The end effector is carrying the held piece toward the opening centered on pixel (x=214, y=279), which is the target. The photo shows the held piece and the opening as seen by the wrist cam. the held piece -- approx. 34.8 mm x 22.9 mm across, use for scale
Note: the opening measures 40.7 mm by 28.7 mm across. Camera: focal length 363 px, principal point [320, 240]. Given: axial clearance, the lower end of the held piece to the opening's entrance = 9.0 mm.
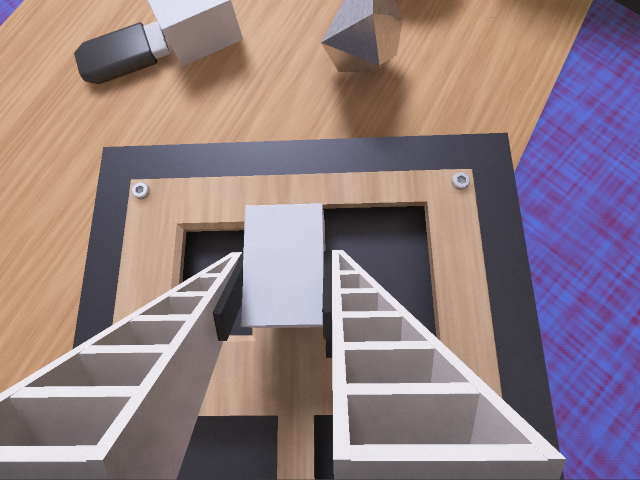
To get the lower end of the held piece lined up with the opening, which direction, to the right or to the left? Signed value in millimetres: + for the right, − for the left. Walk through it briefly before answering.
Leading end at [292, 275], opening at [214, 279]
Gap along the axis ≈ 9.0 mm
Pushed straight in, it lands at [295, 279]
Its miss has a component of 80.9 px to the right
Scale that way ≈ 2.67 px/mm
Offset = 80.9 / 2.67 = 30.3 mm
Final answer: -30.3

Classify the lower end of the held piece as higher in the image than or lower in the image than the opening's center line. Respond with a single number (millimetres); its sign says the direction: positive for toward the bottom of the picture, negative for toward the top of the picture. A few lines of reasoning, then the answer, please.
Leading end at [292, 275], opening at [214, 279]
Gap along the axis ≈ 9.0 mm
Pushed straight in, it lands at [295, 279]
Its miss has a component of 0.6 px toward the bottom of the picture
Scale that way ≈ 2.68 px/mm
Offset = 0.6 / 2.68 = 0.2 mm
Final answer: 0.2

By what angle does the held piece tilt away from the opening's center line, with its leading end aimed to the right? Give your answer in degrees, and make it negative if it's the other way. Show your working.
Leading end at [292, 275]
20 mm back along its center line: [284, 264]
If it were straight, that would be at [284, 264]
The difference has a component of 0.0 px to the left
At about 3.41 px/mm, that's 0.0 / 3.41 = 0.0 mm
Its back end leans asin(0.0 / 20) = 0° that way
Final answer: 0

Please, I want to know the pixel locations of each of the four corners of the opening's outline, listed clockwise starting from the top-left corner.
[181, 228], [254, 226], [251, 335], [171, 336]

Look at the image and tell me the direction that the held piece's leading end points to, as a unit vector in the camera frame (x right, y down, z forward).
[0.04, 0.25, 0.97]
